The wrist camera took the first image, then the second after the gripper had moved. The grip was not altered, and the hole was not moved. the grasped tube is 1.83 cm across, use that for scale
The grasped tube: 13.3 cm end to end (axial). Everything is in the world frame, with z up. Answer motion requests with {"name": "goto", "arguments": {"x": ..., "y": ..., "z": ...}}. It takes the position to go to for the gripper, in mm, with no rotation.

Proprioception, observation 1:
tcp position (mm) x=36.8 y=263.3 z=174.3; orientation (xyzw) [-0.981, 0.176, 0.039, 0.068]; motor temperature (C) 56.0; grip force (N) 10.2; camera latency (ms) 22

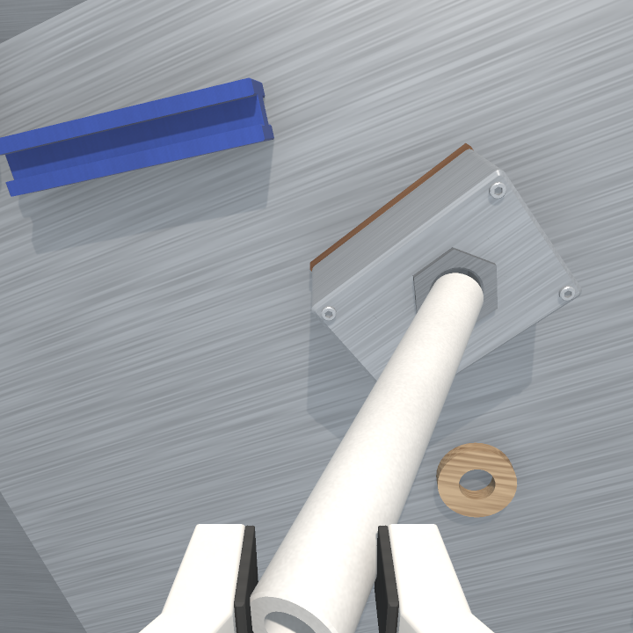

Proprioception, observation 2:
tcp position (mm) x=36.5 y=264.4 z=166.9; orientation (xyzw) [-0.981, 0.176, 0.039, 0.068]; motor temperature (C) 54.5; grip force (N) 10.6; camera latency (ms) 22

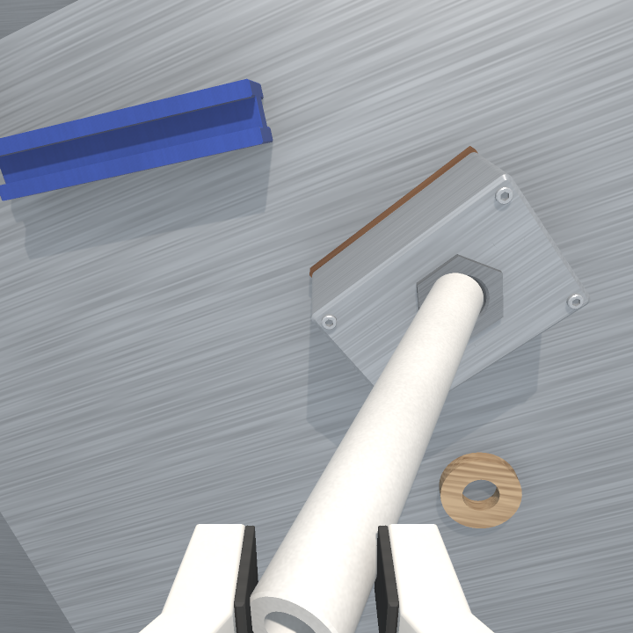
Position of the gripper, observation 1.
x=36.8 y=263.3 z=174.3
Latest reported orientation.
[-0.981, 0.176, 0.039, 0.068]
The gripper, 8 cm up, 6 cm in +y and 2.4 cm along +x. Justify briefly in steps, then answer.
Now at x=36.5 y=264.4 z=166.9
Move by x=24.0 y=60.0 z=80.0
x: 36.5 + 24.0 = 60.5
y: 264.4 + 60.0 = 324.4
z: 166.9 + 80.0 = 246.9
Final answer: {"name": "goto", "arguments": {"x": 60.5, "y": 324.4, "z": 246.9}}
